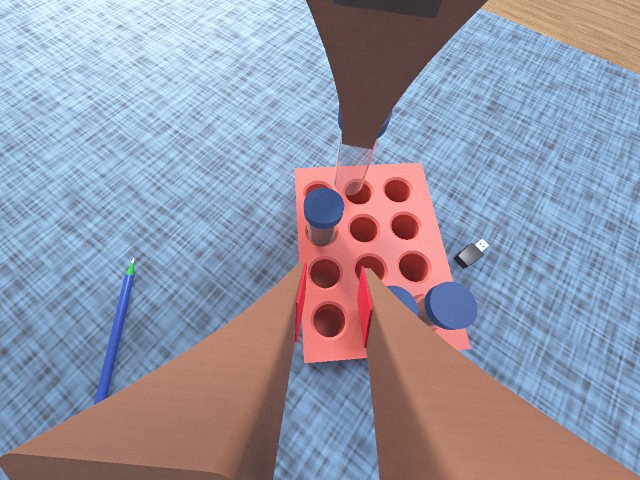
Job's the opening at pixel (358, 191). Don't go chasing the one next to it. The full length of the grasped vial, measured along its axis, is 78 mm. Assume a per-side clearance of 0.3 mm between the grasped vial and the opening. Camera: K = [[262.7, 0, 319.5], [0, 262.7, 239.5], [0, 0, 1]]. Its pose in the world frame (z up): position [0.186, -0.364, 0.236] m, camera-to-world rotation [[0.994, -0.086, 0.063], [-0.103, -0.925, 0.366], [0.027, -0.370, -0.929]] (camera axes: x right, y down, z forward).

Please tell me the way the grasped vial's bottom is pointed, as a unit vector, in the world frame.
[0.02, 0.08, -1.00]
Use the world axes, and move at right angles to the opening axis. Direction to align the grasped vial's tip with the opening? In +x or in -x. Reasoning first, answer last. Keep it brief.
Move right ≈ 10.4 mm, along [0.93, -0.36, 0.00]
Move away from the camera ≈ 8.4 mm, along [0.36, 0.93, 0.00]
x: 10.4 × 0.93 + 8.4 × 0.36 = 12.7 mm
Final answer: +x
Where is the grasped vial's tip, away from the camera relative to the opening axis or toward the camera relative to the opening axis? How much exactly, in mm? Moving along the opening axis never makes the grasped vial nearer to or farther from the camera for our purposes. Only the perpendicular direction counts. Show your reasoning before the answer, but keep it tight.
Bottom at [348, 182], opening at [358, 191]
Gap along the axis ≈ 21.7 mm
Pushed straight in, it lands at [345, 196]
Its miss has a component of 8.1 px toward the camera
Scale that way ≈ 0.97 px/mm
Offset = 8.1 / 0.97 = 8.4 mm
Final answer: toward, 8.4 mm
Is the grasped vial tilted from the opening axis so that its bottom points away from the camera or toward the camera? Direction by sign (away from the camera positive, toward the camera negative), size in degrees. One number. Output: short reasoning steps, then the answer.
If it were straight, the grasped vial would be seen about 35° from end-on
It's seen about 30° from end-on
Its tail end leans 35 - 30 = 5° toward the camera, so its bottom points away from the camera
Final answer: +5
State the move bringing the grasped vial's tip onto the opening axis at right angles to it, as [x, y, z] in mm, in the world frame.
[12.8, 4.0, 0.0]
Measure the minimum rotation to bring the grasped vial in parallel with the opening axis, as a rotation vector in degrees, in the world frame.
[-5, 1, 0]
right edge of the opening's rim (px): [371, 195]
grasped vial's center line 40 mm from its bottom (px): [355, 152]
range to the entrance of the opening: 24.0 cm
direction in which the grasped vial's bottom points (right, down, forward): [-0.01, 0.29, 0.96]
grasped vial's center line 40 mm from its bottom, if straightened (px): [355, 148]
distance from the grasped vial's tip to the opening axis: 13.4 mm
